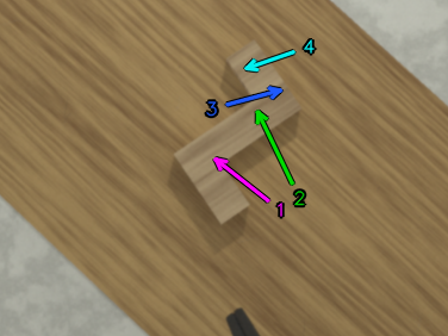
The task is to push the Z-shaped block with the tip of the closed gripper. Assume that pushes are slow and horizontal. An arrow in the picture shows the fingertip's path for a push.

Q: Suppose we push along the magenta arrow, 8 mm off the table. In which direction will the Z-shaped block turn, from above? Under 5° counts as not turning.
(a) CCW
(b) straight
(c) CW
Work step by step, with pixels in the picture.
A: The push goes from (267, 200) to (215, 159).
In the picture, it goes mostly left.
The center of mass is at (237, 131).
The push's line passes below the center of mass.
Pushing left, below the center of mass, turns it clockwise.
Answer: c
